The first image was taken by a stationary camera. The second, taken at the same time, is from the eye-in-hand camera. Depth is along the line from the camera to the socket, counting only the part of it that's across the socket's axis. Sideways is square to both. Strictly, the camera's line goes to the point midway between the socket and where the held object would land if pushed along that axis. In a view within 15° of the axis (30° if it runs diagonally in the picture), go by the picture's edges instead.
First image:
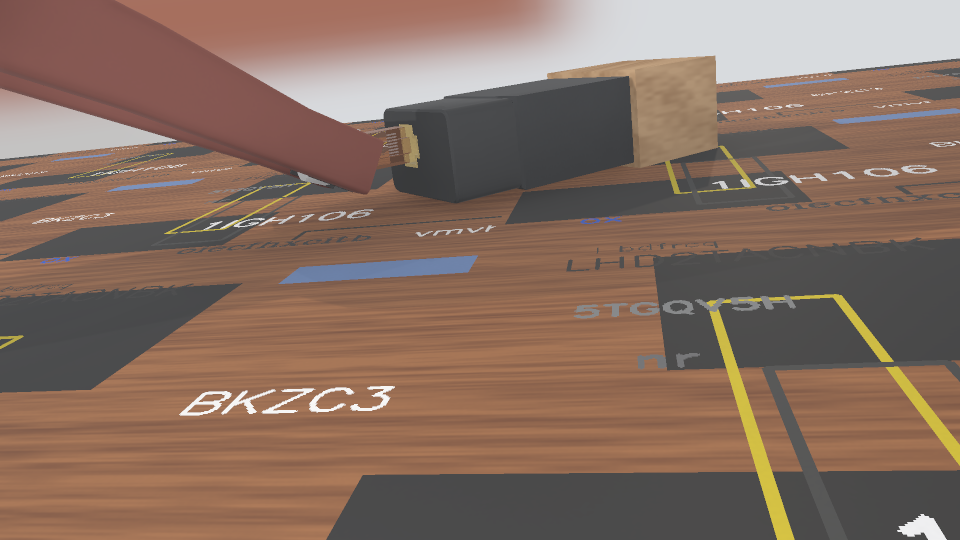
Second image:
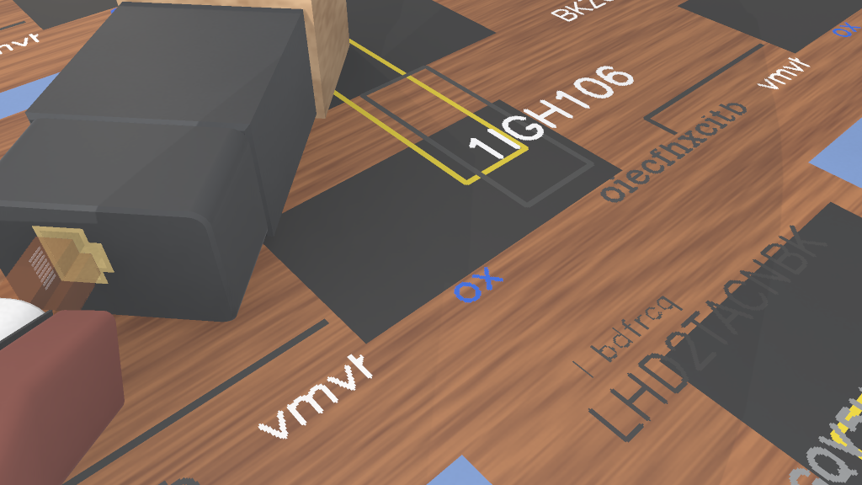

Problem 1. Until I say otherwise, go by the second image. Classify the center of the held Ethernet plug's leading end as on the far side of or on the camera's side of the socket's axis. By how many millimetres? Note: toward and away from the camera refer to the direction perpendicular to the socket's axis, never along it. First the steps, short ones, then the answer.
The second image: tip at (67, 260), socket at (71, 255)
The first image: tip at (403, 144), socket at (408, 145)
Let g be the gap along the axis, d the offset away from the second image's camera, and s the offset to the right in the second image
s ≈ -0.2 mm
In the second image it looks 1.1 mm out along the axis: 0.81 g + 0.58 d = 1.1
In the first image it looks -0.9 mm across the axis (down is positive): 0.69 d + 0.73 s = -0.9
Solving: g = 2.1 mm, d = -1.1 mm
So: Camera's side, 1.1 mm
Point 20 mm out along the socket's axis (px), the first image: (353, 157)
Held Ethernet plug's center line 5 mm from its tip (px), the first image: (389, 146)
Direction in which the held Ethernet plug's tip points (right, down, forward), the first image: [0.84, -0.26, 0.48]
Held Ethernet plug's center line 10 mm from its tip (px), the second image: (38, 303)
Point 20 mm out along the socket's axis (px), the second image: (15, 345)
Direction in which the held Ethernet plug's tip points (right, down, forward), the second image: [0.10, -0.70, 0.71]
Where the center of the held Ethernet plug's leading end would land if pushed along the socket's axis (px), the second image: (72, 252)
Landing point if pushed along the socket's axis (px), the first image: (408, 143)
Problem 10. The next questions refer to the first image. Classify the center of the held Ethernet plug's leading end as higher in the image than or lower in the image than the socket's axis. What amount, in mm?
Higher, 0.9 mm
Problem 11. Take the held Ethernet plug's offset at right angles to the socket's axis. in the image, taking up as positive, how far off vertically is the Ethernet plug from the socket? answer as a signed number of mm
+0.9 mm
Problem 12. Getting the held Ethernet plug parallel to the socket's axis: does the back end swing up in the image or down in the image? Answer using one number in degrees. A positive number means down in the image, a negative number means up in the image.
0
